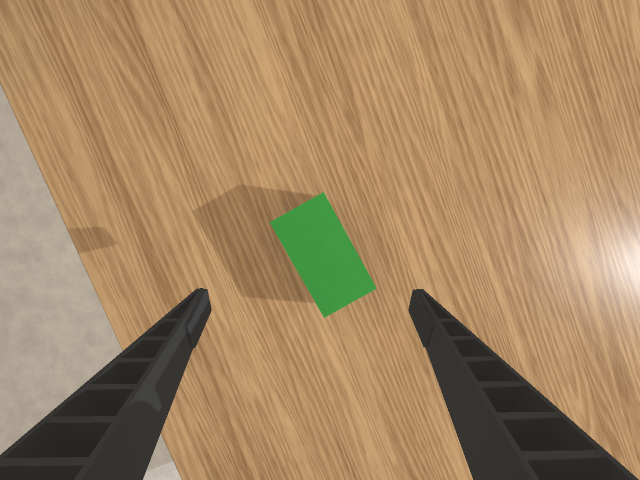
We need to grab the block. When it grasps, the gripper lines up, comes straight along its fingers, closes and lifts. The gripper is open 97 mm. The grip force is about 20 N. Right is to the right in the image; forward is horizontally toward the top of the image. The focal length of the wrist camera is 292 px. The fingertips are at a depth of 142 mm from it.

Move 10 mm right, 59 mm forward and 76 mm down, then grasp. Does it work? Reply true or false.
false

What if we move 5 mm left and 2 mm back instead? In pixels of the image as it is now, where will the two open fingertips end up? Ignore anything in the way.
(200, 302) and (400, 303)

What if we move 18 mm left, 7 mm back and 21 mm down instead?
(190, 301) and (364, 302)

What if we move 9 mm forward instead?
(209, 280) and (410, 281)

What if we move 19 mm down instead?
(222, 289) and (398, 290)
